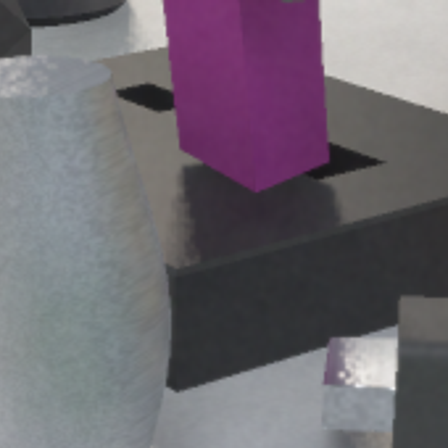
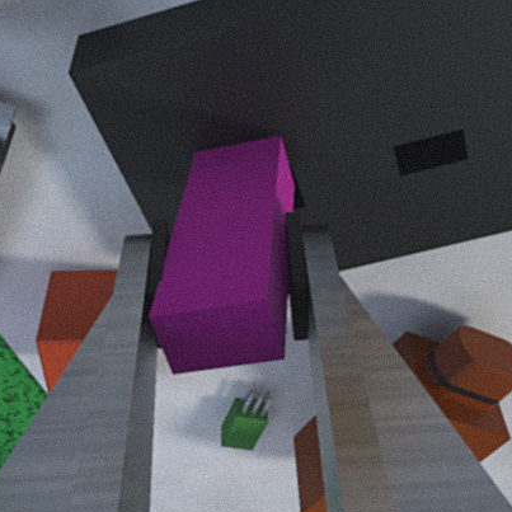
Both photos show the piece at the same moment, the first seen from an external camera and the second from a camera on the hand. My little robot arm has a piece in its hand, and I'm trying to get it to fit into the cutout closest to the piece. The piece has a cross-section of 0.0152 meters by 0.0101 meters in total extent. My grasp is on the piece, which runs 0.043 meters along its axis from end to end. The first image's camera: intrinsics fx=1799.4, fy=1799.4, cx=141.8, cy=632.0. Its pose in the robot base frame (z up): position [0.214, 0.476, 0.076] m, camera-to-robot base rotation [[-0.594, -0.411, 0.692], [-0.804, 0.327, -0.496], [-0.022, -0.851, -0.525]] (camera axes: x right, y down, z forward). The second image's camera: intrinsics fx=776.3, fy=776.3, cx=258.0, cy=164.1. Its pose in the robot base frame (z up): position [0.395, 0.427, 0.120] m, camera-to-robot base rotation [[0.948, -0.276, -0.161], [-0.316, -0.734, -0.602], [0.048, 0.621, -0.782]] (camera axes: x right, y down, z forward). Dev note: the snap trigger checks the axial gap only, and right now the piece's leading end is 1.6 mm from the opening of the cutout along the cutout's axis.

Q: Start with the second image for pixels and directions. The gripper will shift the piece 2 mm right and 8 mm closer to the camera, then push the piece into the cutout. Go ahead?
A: Not yet. That move goes the wrong way. Swing the piece's tail end 6° right and 9° farther from the camera, pivoting on its leading end. Turn it 2° counterclockwise, as seen from its tail end. Shift the piece 2 mm right and 8 mm farther from the camera. Then guide it straight in.
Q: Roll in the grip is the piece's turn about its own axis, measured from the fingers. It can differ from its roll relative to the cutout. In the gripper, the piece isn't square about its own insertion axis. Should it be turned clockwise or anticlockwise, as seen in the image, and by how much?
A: clockwise, 12°
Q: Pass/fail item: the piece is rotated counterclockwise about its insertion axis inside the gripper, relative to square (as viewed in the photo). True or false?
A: True
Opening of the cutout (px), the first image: (309, 155)
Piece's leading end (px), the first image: (253, 155)
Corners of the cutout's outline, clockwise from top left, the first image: (234, 148), (302, 132), (387, 162), (317, 180)
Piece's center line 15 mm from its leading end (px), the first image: (241, 27)
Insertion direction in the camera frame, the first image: [0.02, 0.85, 0.52]
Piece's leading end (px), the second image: (245, 168)
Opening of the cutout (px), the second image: (258, 197)
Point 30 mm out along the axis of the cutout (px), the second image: (267, 325)
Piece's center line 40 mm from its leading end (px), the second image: (219, 324)
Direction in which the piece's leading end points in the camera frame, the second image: [0.07, -0.50, 0.86]
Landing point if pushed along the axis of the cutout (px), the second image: (244, 163)
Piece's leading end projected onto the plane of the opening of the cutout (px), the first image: (253, 168)
